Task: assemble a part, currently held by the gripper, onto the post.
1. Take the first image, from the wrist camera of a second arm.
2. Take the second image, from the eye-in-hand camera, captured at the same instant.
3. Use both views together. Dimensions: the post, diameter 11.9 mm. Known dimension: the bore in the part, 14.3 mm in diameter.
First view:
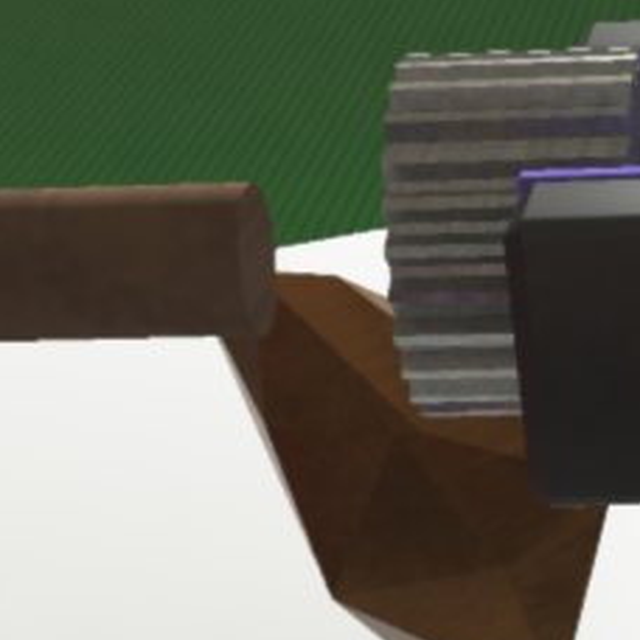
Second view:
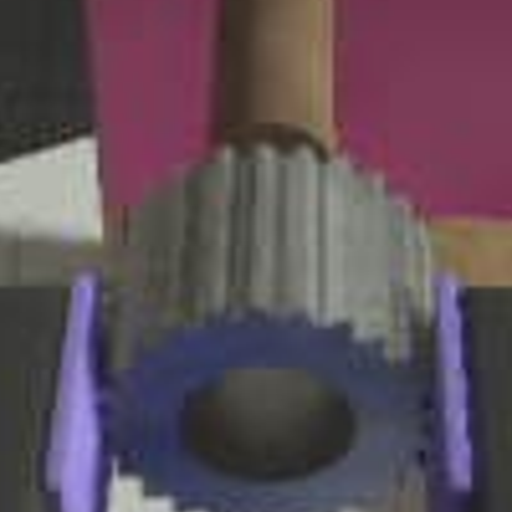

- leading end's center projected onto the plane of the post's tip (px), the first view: (257, 243)
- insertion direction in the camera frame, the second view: [0.00, -0.70, 0.71]
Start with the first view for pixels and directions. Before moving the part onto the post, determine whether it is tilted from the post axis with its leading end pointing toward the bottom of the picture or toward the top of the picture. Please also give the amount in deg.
0°
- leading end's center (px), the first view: (418, 239)
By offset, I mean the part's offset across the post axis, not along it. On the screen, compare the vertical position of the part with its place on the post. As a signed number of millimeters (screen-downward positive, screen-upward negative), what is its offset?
-1 mm
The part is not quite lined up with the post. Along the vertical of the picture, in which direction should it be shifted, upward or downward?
Downward
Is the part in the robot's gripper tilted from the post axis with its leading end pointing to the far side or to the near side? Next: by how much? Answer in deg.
0°
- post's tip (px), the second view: (269, 171)
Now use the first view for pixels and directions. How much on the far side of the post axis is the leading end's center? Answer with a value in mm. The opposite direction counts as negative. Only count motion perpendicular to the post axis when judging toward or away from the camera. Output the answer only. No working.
0
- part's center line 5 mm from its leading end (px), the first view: (481, 237)
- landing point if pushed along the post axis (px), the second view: (274, 162)
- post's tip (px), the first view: (258, 259)
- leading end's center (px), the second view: (271, 263)
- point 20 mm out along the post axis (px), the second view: (265, 331)
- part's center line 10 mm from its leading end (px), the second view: (268, 349)
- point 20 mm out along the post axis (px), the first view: (506, 252)
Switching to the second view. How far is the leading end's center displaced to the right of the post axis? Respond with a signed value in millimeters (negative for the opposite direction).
0
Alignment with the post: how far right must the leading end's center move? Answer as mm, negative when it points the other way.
0
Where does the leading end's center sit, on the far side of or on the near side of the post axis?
near side
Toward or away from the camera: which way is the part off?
Toward the camera
